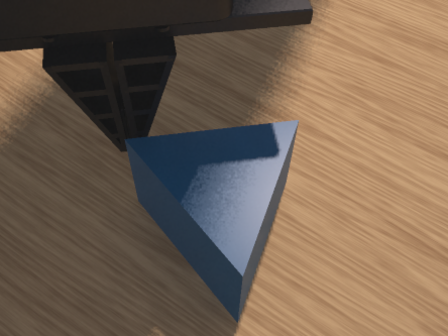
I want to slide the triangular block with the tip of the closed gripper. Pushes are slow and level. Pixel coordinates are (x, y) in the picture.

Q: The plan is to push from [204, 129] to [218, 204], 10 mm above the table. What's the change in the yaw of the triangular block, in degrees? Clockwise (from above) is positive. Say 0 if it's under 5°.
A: 0
